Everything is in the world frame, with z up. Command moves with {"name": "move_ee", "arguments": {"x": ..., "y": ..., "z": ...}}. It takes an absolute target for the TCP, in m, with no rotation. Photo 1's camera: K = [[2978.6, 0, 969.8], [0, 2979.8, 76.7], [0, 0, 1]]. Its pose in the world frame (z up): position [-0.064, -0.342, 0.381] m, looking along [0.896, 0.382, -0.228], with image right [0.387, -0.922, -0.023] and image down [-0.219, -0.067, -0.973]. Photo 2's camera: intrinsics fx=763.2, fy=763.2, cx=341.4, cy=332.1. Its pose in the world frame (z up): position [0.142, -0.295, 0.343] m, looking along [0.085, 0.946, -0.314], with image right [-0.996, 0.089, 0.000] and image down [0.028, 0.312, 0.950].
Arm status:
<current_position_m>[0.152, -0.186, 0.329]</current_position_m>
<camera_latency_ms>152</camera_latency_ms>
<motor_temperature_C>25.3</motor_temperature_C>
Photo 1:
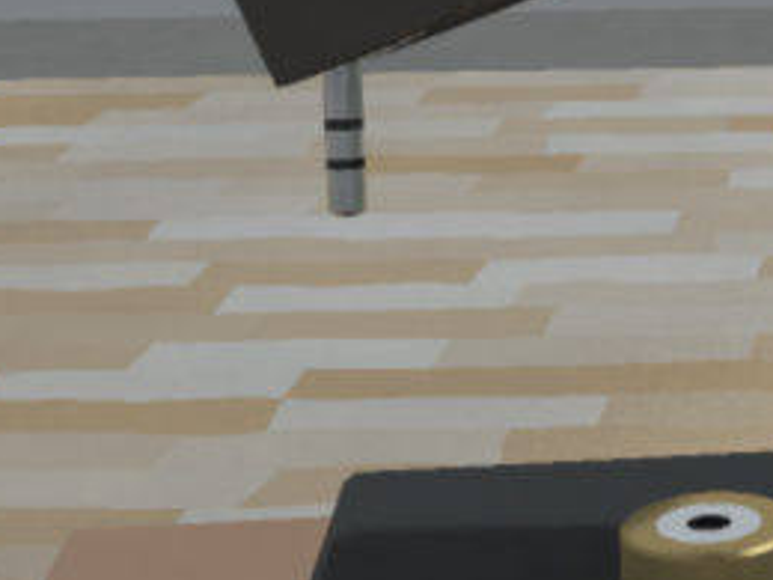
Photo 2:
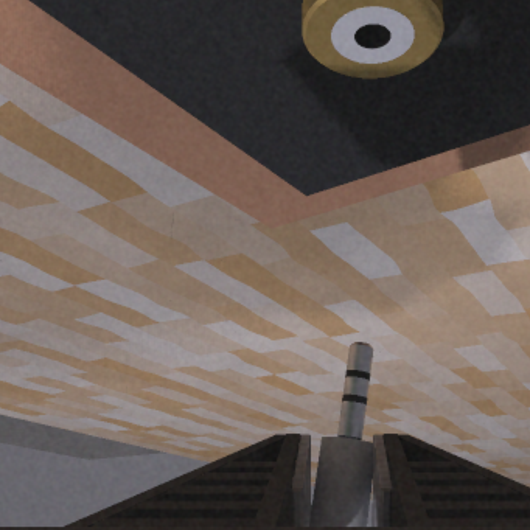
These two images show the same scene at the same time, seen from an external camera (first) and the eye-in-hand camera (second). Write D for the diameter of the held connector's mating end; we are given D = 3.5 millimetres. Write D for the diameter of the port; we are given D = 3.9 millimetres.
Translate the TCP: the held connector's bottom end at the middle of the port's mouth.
{"name": "move_ee", "arguments": {"x": 0.148, "y": -0.223, "z": 0.306}}
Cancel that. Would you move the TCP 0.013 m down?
{"name": "move_ee", "arguments": {"x": 0.152, "y": -0.186, "z": 0.316}}
